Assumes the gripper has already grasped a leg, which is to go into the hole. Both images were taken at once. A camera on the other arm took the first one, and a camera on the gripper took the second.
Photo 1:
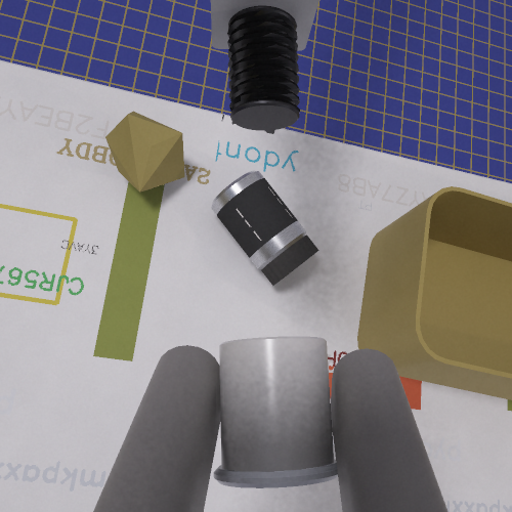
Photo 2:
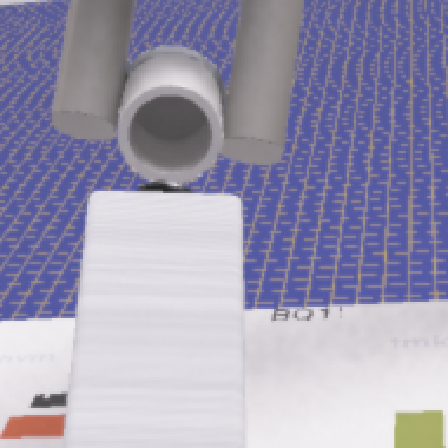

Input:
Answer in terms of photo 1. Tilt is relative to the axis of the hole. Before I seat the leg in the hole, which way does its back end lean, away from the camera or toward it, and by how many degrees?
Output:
Toward the camera, by 6 degrees.
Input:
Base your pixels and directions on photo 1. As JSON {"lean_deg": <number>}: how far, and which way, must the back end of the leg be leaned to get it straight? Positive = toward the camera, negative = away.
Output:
{"lean_deg": -6}
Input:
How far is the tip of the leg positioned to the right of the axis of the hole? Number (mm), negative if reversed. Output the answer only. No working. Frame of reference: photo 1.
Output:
0.3
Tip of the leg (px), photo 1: (265, 118)
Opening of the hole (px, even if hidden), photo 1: (272, 341)
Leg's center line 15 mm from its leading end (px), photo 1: (263, 55)
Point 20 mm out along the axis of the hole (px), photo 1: (269, 246)
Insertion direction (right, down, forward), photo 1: [0.05, 0.97, -0.22]
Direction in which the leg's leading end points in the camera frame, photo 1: [0.04, 0.99, -0.13]
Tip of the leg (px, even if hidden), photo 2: (165, 224)
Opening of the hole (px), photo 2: (170, 135)
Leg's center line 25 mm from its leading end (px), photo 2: (163, 271)
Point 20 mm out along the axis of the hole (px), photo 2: (169, 168)
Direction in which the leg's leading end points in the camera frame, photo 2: [-0.01, -0.30, 0.95]
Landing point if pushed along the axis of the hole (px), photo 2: (168, 134)
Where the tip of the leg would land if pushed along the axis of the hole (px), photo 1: (274, 341)
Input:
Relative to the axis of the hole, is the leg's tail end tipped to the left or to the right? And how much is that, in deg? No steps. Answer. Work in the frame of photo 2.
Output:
0 degrees
